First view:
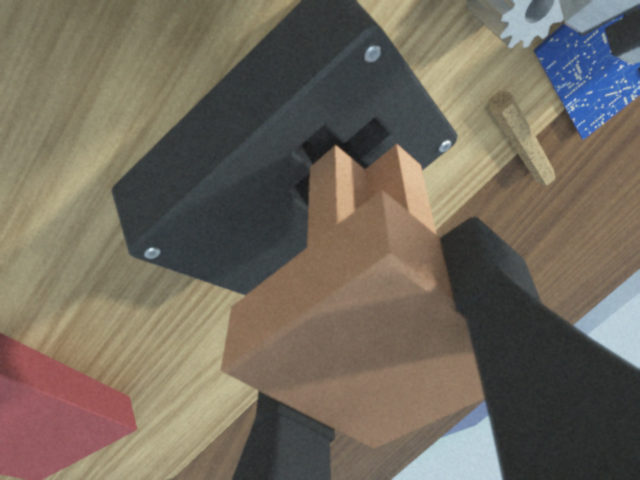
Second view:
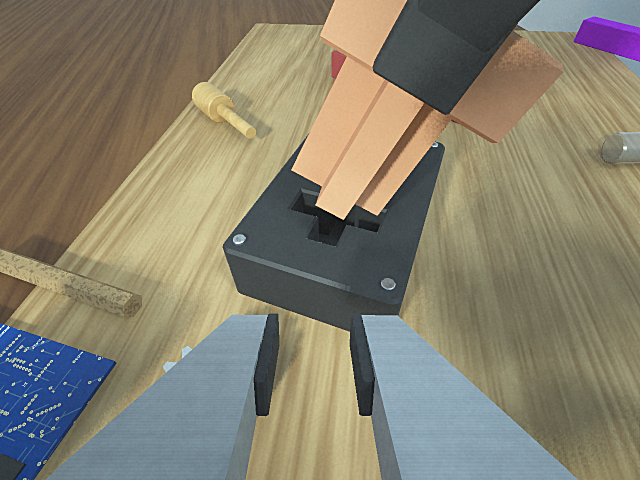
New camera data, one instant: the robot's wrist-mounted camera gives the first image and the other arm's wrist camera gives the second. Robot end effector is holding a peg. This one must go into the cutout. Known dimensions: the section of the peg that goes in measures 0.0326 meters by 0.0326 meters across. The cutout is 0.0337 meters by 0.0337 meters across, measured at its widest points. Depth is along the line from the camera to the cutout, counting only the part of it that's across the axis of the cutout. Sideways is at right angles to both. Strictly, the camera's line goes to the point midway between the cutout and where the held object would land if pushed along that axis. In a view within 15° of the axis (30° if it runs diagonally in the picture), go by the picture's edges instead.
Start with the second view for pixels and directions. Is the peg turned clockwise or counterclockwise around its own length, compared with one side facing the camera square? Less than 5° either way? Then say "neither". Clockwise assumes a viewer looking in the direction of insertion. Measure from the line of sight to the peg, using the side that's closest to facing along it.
counterclockwise
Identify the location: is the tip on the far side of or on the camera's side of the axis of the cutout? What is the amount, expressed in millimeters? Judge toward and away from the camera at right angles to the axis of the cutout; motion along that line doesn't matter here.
camera's side, 2.2 mm
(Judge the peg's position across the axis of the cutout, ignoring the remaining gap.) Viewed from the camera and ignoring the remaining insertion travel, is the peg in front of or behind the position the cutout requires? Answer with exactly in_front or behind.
in_front
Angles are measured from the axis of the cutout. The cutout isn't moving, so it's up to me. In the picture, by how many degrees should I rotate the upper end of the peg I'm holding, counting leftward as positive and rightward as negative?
26°
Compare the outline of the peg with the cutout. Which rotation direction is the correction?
Clockwise
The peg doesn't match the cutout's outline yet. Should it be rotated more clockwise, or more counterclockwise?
It should be rotated more clockwise.
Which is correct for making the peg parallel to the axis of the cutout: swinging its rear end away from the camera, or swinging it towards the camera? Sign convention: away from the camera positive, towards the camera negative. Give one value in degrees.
-5
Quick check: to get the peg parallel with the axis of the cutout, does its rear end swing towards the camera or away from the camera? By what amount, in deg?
towards, 5°
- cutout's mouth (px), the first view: (339, 165)
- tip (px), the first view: (364, 190)
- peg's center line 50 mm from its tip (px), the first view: (376, 332)
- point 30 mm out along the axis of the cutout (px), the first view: (388, 240)
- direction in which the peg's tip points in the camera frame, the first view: [0.02, -0.67, 0.74]
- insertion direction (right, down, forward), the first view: [-0.40, -0.73, 0.55]
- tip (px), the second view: (337, 185)
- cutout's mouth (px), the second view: (337, 209)
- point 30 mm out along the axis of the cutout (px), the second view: (339, 138)
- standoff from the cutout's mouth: 12.9 mm
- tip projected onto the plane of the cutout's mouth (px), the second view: (336, 213)
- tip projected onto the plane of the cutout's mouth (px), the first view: (344, 160)
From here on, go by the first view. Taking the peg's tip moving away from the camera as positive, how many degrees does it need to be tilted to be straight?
-21°
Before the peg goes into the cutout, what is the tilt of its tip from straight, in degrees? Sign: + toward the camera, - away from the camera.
-21°
